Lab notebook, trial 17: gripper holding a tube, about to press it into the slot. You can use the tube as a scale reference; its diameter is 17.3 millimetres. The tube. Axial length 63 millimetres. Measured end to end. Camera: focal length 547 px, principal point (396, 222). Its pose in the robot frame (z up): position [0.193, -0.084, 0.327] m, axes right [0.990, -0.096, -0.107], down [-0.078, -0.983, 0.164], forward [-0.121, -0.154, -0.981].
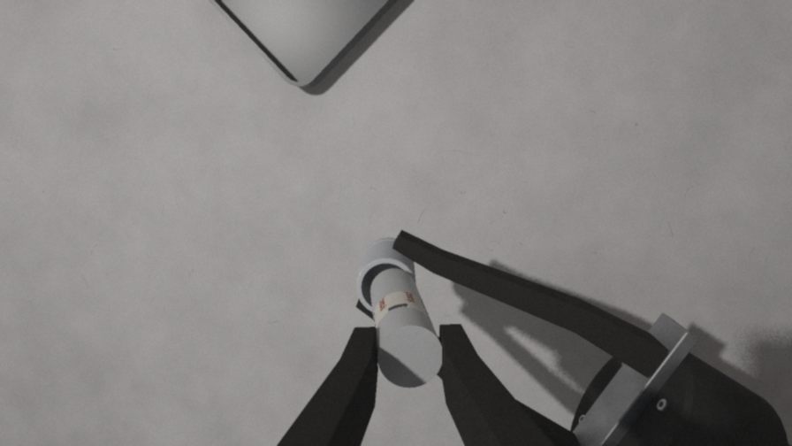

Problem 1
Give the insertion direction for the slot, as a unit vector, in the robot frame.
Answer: [-0.10, 0.05, -0.99]
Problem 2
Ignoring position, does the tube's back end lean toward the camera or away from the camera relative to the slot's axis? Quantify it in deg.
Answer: Toward, 3°
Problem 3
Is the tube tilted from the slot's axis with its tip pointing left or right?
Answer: Left
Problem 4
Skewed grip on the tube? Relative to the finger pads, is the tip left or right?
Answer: Left
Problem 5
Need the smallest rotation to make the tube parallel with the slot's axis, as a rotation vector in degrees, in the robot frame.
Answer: [2, -5, 0]
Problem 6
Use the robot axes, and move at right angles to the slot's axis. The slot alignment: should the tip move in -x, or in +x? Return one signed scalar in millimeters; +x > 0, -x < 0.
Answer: -3
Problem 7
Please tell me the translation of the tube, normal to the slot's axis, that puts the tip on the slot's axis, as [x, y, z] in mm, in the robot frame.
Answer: [-2.7, 0.3, 0.3]
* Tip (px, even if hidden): (393, 290)
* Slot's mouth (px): (386, 287)
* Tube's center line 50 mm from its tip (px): (405, 338)
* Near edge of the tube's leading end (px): (394, 270)
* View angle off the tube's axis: 16°
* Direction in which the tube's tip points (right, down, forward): [-0.08, -0.16, 0.98]
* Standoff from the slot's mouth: 3 mm
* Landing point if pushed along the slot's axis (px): (393, 287)
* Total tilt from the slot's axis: 5°
